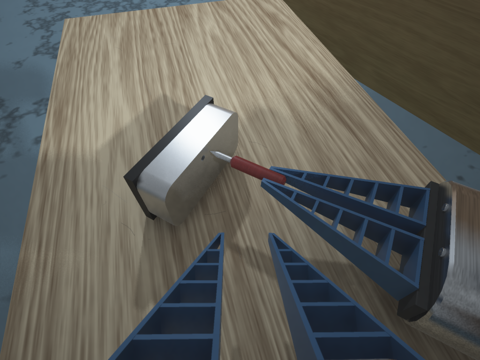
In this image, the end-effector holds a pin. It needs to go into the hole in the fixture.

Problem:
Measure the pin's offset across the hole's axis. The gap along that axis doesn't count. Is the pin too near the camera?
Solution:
No
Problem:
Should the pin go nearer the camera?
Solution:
Yes
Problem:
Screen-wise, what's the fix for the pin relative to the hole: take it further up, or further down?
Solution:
Take it further down on the screen.
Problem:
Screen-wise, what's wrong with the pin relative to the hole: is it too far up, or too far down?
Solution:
It's too far up on the screen.
